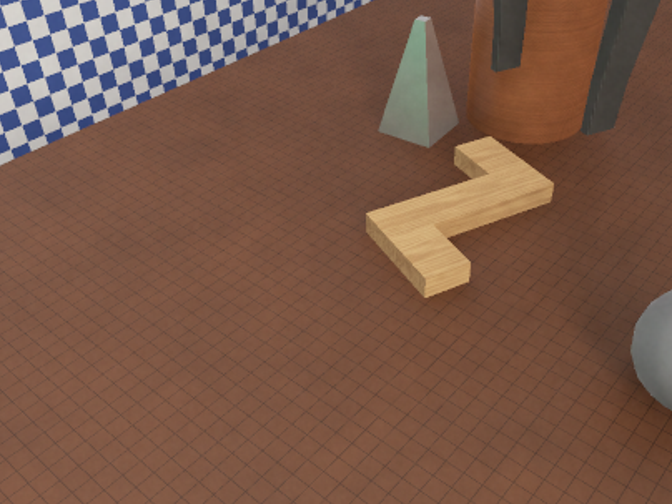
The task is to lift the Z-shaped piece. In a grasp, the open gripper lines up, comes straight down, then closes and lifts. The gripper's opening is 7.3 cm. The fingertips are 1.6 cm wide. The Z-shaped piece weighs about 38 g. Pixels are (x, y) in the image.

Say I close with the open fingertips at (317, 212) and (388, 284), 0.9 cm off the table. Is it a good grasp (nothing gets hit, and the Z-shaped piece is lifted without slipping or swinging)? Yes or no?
No
